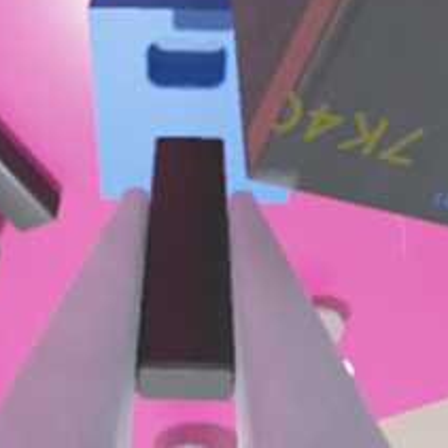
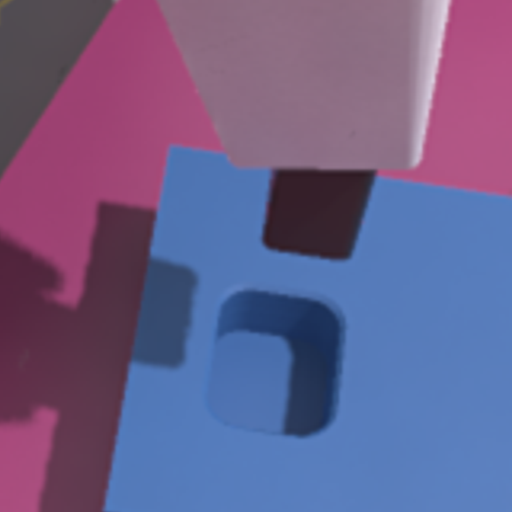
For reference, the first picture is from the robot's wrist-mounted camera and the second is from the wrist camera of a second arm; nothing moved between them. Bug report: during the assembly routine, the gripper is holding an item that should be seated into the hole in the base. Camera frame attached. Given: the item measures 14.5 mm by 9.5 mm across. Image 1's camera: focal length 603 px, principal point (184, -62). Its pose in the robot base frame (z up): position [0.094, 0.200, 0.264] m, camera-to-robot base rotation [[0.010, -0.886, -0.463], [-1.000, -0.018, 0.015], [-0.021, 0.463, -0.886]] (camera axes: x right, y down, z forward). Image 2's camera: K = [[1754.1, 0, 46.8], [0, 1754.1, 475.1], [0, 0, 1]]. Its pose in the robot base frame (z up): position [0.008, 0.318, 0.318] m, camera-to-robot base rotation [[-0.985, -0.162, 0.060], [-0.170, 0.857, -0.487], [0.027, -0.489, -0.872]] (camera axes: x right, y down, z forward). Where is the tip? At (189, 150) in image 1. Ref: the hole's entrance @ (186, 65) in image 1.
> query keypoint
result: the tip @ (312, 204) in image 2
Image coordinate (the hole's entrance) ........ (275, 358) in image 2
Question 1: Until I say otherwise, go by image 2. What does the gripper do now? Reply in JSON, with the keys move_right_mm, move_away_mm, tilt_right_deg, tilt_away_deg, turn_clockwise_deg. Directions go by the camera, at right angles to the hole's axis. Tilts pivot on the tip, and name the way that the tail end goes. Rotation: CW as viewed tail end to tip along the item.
{"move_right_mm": 0.3, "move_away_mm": -1.1, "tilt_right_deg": 0, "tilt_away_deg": 0, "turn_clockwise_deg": 0}
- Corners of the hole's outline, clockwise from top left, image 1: (147, 41), (227, 42), (224, 88), (148, 87)
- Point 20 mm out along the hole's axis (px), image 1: (185, 124)
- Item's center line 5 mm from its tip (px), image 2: (319, 173)
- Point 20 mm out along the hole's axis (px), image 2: (301, 256)
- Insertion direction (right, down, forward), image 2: [-0.03, 0.49, 0.87]
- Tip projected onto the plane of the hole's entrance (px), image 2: (274, 350)
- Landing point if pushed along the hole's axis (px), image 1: (191, 65)

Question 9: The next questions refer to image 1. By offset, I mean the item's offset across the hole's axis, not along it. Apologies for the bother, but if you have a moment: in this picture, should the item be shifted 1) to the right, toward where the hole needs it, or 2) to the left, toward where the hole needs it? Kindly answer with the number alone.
2

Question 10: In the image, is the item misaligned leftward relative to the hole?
No
